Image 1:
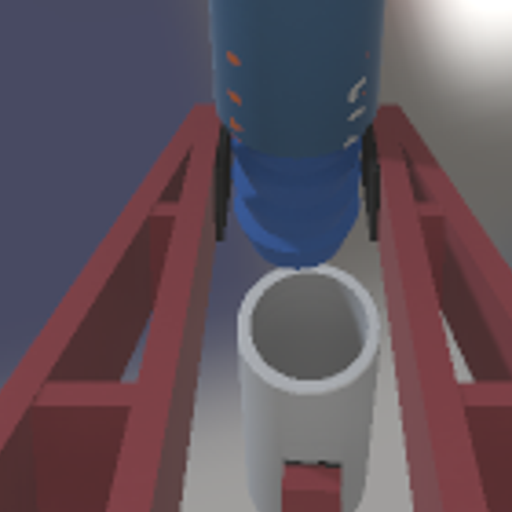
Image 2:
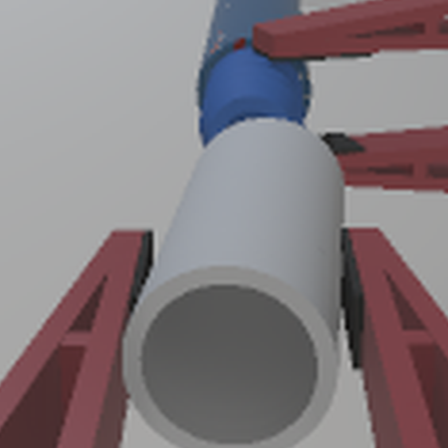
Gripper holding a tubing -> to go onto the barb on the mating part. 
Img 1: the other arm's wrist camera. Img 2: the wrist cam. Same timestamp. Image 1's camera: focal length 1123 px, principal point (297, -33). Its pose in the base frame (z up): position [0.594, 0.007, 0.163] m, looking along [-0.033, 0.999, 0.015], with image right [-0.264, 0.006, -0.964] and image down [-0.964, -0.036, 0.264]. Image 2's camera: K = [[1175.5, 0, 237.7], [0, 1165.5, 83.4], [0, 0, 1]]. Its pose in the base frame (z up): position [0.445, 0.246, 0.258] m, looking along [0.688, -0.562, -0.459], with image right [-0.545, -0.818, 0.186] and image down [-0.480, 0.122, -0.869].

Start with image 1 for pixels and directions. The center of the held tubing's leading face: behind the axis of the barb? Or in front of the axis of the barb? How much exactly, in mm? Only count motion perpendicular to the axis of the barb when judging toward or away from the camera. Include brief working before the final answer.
Image 1: leading end at (309, 324), barb at (297, 229)
Image 2: leading end at (268, 189), barb at (251, 137)
Let g be the gap along the axis, d the offset away from image 1's camera, and s the offset to the right in image 1
s ≈ 1.7 mm
In image 1 it looks 12.6 mm out along the axis: 0.62 g - 0.79 d + 0.01 s = 12.6
In image 2 it looks 2.5 mm across the axis (right is positive): -1.0 d + 0.02 s = 2.5
Solving: g = 17.2 mm, d = -2.5 mm
Answer: 2.5 mm in front
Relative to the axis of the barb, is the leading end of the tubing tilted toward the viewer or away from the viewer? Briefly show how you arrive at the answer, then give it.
Leading end at (309, 324)
30 mm back along its center line: (307, 424)
If it were straight, that would be at (307, 438)
The difference has a component of 13.6 px away from the viewer
At about 6.15 px/mm, that's 13.6 / 6.15 = 2.2 mm
Its rear end leans asin(2.2 / 30) = 4° that way, so its leading end points toward the viewer
Answer: toward
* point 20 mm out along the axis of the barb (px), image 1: (297, 320)
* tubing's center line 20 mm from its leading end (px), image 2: (255, 248)
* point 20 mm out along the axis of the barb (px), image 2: (249, 184)
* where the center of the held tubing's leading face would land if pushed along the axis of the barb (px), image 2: (268, 149)
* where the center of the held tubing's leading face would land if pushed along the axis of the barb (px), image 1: (310, 245)
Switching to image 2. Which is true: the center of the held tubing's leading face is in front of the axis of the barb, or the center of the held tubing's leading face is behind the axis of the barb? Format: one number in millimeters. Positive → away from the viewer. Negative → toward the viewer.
1.7
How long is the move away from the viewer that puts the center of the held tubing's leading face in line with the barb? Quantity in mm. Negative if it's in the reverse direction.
-1.7
